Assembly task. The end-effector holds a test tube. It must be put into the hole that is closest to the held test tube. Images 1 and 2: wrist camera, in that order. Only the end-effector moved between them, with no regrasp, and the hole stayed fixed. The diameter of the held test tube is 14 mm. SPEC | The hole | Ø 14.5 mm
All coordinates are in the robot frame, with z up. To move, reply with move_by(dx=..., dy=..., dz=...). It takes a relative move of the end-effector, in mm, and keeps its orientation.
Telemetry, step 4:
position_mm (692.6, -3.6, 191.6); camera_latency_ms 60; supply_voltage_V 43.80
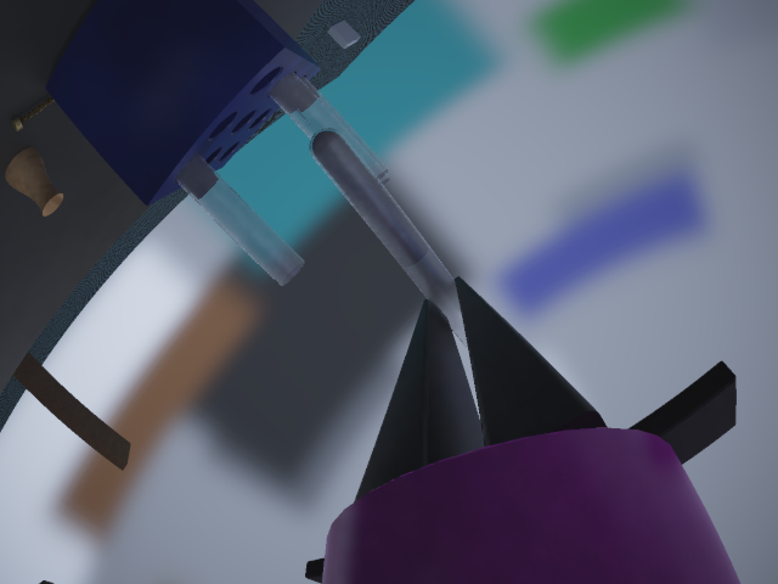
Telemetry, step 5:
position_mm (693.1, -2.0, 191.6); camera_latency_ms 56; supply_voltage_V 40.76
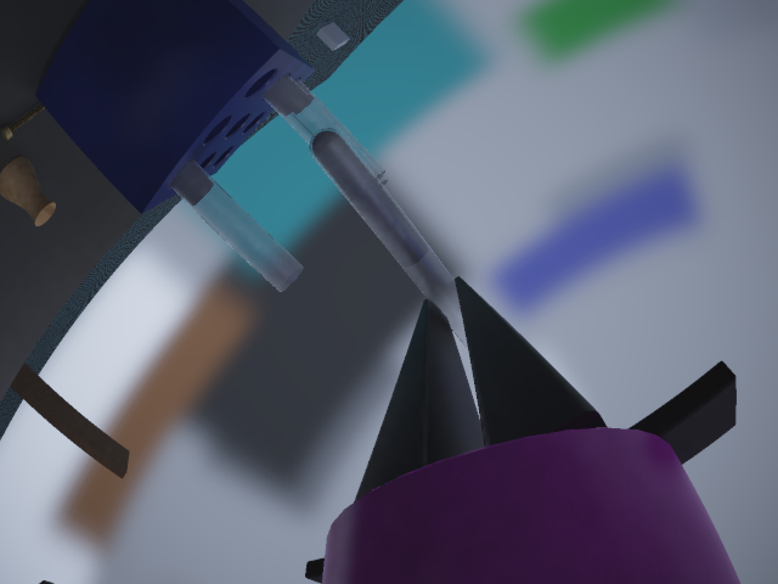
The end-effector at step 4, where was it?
(692.6, -3.6, 191.6)
